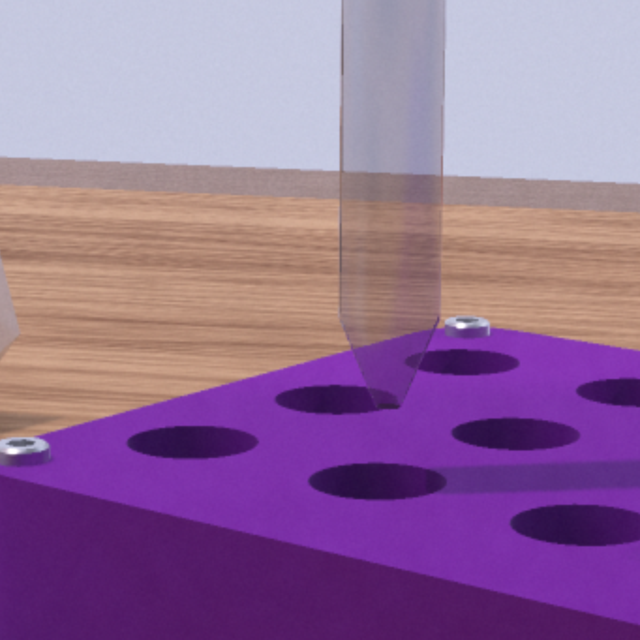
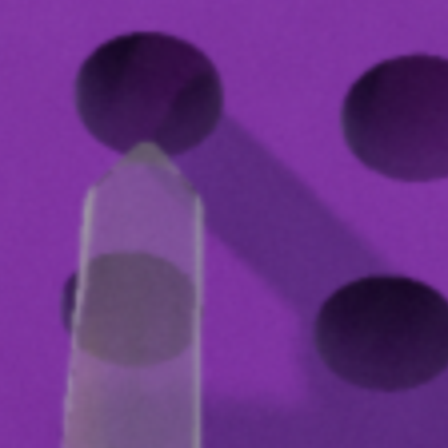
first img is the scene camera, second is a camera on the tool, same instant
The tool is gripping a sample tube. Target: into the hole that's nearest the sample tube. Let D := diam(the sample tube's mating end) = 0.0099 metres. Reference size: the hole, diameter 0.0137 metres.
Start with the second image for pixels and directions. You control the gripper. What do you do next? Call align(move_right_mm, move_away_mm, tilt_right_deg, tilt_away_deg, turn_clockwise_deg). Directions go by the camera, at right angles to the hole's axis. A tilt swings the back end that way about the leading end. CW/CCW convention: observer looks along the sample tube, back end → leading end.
align(-0.1, -1.1, 0, 0, 0)
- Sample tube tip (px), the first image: [388, 406]
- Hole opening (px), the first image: [377, 481]
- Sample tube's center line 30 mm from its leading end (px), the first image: [392, 101]
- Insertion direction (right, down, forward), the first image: [-0.01, 0.98, 0.21]
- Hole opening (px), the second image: [148, 96]
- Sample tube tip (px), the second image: [146, 153]
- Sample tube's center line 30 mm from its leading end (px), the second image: [134, 374]
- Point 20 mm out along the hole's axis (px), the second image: [142, 224]
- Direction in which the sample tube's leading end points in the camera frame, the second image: [0.11, -0.41, 0.91]
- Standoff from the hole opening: 7.7 mm
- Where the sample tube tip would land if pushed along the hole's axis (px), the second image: [149, 106]
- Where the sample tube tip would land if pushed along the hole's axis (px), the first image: [387, 482]
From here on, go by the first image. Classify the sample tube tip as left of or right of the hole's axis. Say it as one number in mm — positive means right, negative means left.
1.0
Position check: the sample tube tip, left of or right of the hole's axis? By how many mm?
Right, 1.0 mm
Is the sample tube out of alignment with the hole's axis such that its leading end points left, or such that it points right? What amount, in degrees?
0°
